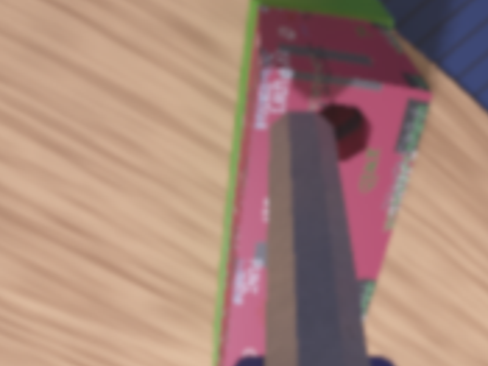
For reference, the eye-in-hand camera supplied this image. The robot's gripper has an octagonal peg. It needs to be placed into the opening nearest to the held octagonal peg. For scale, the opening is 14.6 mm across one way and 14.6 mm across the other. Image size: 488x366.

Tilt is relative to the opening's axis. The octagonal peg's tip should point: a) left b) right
a
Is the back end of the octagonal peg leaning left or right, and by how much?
Left, 2°
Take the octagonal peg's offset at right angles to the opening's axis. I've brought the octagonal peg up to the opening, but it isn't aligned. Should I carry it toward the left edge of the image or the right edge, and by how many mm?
The right edge, 8.1 mm
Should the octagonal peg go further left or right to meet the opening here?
right
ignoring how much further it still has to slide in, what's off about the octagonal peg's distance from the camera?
it's too close
